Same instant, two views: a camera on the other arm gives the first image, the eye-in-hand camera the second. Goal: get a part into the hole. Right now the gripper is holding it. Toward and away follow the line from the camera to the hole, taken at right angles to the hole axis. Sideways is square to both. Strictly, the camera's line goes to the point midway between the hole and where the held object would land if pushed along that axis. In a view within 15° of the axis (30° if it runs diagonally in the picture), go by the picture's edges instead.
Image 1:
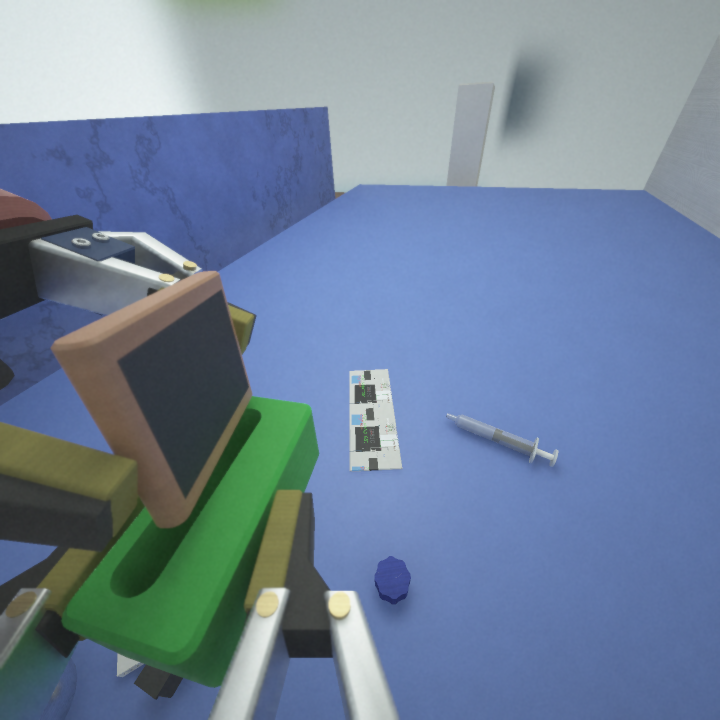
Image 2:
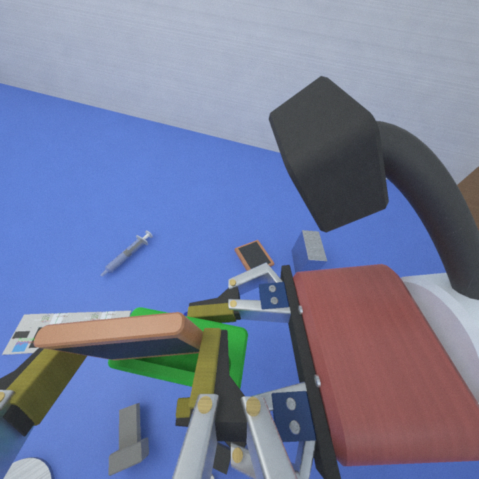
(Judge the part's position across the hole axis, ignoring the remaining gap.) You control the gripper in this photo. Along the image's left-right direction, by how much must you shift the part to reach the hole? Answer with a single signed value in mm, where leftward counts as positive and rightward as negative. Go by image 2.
-8.0 mm
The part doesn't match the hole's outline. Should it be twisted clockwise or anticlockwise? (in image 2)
clockwise
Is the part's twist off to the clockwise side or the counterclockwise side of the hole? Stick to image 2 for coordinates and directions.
counterclockwise
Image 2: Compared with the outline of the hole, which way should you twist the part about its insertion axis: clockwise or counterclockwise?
Twist it clockwise.
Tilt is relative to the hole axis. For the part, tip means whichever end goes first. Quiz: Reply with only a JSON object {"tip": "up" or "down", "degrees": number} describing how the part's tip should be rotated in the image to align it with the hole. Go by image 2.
{"tip": "down", "degrees": 2}
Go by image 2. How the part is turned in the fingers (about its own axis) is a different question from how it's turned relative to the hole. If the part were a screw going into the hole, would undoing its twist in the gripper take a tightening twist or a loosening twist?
It would take a tightening twist of 5 degrees.
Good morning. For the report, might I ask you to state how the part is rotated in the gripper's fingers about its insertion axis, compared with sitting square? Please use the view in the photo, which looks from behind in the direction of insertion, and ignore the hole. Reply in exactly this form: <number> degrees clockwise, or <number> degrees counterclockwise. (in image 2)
5 degrees counterclockwise
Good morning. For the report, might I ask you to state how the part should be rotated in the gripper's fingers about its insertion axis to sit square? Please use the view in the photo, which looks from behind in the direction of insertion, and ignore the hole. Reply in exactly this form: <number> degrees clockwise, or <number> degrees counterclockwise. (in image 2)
5 degrees clockwise
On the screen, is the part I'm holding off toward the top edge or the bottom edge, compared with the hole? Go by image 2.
top
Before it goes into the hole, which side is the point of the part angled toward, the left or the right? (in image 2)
It's angled toward the right.
